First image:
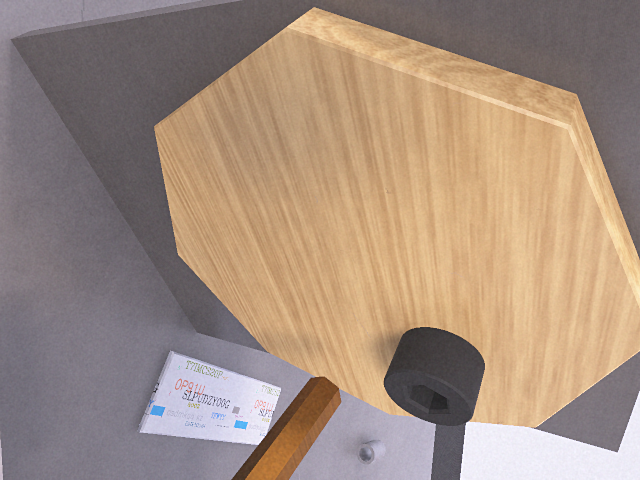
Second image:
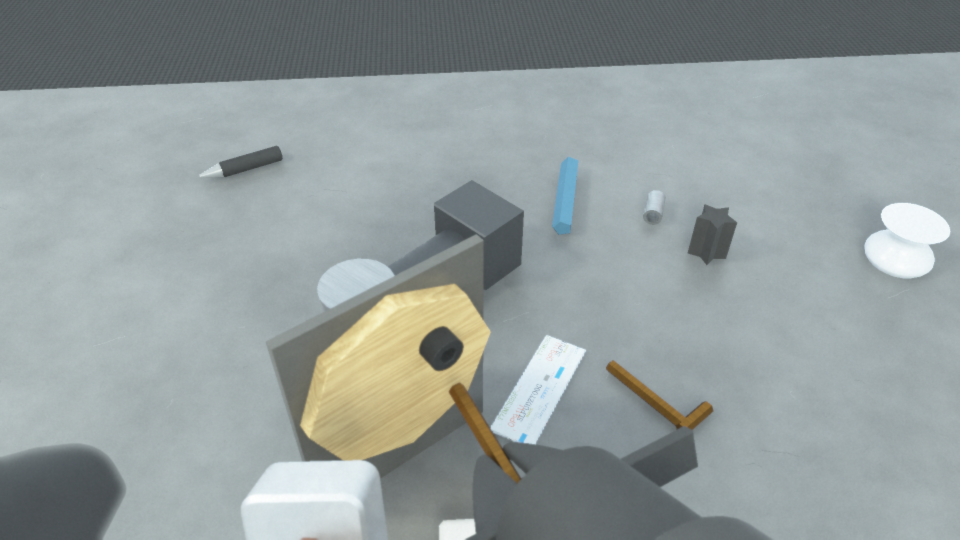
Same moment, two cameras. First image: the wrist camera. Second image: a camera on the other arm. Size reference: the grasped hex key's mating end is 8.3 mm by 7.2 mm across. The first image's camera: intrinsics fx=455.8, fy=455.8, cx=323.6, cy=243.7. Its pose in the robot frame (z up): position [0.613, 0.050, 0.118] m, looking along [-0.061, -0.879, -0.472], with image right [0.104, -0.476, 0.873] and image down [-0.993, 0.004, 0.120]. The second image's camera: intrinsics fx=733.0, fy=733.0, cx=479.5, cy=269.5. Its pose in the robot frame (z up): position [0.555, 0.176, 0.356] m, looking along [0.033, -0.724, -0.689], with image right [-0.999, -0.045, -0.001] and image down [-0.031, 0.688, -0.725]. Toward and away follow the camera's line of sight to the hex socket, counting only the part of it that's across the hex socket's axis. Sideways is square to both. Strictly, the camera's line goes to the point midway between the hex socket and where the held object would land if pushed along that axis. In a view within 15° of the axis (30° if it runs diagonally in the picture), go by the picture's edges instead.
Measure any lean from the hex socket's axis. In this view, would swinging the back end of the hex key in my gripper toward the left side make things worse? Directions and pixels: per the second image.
Yes

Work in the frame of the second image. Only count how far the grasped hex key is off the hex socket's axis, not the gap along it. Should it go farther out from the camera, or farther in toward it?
Farther in toward the camera, 19.4 mm.

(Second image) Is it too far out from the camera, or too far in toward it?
Too far out from the camera, 19.4 mm.

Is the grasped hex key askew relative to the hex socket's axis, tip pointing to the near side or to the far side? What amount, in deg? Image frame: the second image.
Near side, 0.5 degrees

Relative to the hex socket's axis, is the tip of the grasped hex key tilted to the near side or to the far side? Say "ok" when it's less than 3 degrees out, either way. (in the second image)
ok

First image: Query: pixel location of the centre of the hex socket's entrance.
[426, 400]

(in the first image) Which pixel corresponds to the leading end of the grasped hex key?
[327, 388]

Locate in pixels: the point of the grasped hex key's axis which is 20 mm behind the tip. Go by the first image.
[270, 466]

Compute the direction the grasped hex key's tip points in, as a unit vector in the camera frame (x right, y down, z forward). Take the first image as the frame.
[0.53, -0.51, 0.68]

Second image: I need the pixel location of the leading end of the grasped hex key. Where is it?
[455, 387]

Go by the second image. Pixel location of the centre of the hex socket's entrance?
[448, 356]

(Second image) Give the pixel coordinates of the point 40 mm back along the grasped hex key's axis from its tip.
[497, 455]

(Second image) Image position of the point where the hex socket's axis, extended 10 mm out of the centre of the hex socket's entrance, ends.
[461, 369]

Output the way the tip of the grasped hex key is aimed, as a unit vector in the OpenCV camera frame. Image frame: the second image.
[-0.48, -0.66, 0.58]

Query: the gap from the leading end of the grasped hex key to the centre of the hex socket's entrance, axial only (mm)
3.2 mm

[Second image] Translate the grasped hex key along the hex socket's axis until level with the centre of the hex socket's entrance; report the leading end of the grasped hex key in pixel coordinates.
[451, 383]

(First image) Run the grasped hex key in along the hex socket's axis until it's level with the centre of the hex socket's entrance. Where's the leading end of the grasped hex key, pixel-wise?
[333, 375]

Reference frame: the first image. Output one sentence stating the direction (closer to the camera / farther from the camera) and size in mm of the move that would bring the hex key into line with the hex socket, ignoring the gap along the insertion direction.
Move it 8.3 mm closer to the camera.

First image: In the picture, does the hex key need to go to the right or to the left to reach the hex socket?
It needs to go to the right.
